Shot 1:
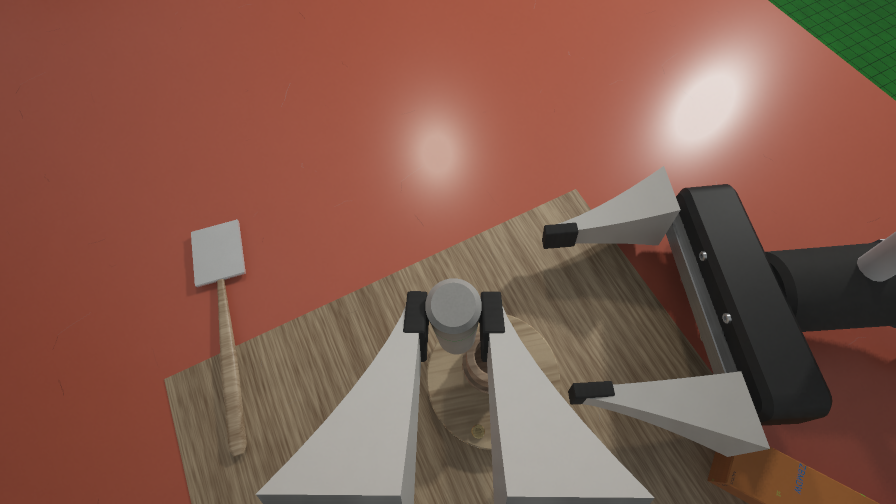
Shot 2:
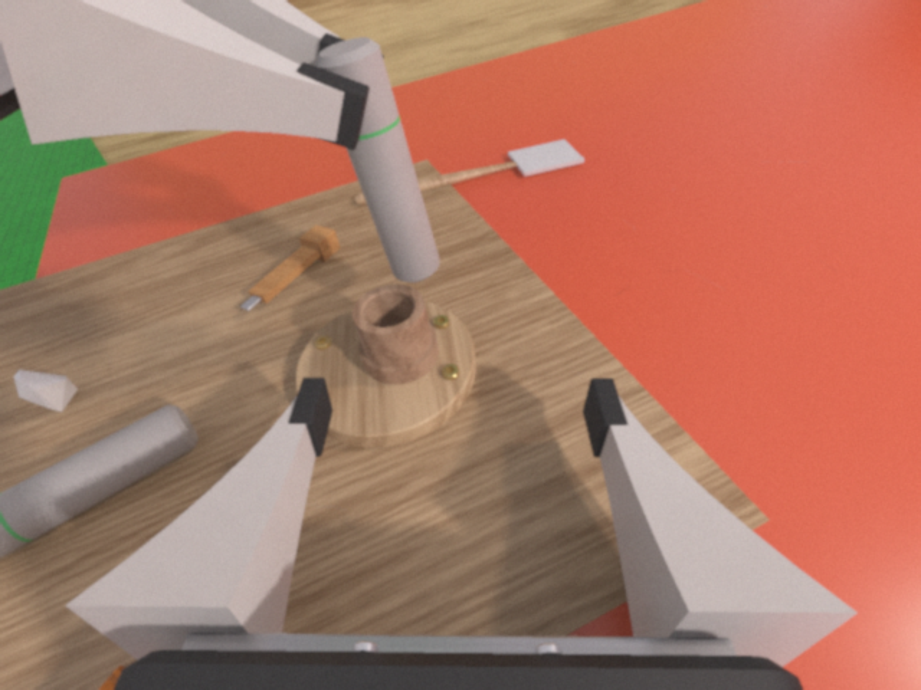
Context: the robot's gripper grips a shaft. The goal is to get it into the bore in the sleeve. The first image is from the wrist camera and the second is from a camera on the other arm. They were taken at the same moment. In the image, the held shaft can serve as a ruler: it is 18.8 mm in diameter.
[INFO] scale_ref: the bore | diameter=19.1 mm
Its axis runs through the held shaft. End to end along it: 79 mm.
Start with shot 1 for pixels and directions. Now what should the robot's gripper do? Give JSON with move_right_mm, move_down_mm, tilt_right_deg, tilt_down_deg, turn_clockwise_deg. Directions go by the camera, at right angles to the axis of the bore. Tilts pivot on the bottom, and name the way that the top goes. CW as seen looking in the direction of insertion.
{"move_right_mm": 18.5, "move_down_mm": 9.3, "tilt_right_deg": 1, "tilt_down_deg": -6, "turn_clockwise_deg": 0}
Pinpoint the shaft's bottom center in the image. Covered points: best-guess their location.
(456, 335)
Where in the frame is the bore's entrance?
(493, 355)
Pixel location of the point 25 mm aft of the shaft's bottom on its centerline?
(455, 328)
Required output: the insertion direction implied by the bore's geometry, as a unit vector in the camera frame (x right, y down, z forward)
[0.02, 0.41, 0.91]
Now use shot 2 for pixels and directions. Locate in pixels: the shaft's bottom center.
(417, 270)
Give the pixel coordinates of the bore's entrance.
(388, 307)
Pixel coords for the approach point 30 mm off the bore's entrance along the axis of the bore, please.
(370, 239)
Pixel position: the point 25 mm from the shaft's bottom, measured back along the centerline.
(399, 214)
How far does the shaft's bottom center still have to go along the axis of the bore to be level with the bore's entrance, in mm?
2.1 mm
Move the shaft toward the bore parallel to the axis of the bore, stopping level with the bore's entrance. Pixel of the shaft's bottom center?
(418, 274)
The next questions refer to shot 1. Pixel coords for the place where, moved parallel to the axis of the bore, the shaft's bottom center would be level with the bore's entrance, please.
(456, 336)
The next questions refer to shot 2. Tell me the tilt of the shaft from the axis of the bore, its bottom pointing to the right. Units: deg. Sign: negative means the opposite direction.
+6
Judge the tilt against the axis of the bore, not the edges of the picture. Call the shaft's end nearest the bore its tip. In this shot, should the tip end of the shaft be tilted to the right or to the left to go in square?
It should be tilted to the left.
